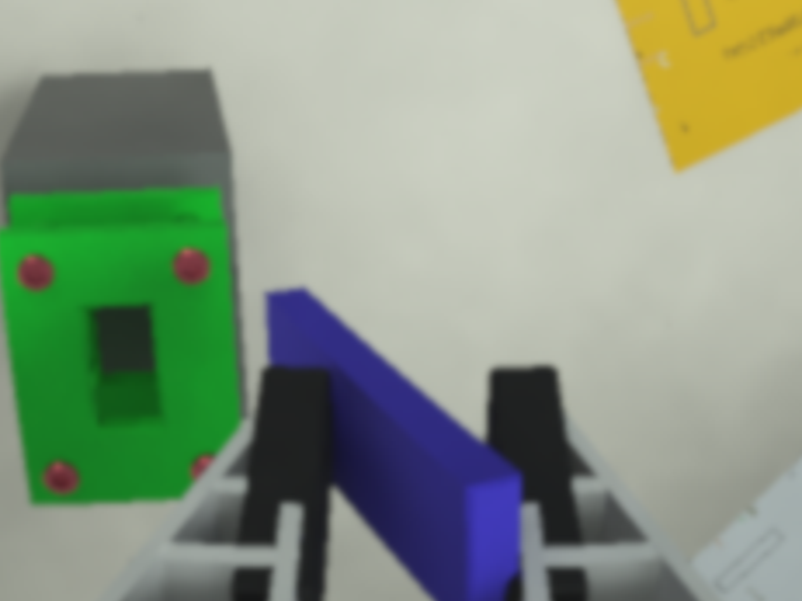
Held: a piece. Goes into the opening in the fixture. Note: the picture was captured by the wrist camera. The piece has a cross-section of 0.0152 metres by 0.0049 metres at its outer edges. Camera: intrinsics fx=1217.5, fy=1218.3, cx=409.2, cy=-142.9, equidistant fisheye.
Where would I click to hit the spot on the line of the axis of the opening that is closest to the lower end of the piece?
(119, 484)
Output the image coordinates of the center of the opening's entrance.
(123, 369)
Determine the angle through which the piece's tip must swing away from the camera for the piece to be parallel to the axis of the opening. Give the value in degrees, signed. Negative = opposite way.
-1
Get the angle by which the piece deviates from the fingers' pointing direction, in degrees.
31°
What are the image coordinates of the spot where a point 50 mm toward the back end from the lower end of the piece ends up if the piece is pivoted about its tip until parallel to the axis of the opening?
(355, 584)
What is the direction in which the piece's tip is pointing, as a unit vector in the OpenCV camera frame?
[-0.41, 0.02, 0.91]
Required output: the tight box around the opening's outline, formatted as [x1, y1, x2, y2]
[83, 306, 162, 430]
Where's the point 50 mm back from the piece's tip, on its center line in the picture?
(481, 547)
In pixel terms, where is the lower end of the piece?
(286, 348)
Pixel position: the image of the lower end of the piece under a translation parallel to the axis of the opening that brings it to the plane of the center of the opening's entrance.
(260, 253)
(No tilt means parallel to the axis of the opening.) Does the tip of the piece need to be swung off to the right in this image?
Yes.
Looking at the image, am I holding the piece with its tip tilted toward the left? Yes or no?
Yes
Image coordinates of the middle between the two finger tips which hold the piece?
(409, 410)
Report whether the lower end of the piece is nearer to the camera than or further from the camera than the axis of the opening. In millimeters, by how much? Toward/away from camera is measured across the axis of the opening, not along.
nearer, 17.1 mm
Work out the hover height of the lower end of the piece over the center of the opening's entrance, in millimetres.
34.5 mm
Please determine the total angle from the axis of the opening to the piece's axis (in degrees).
12°
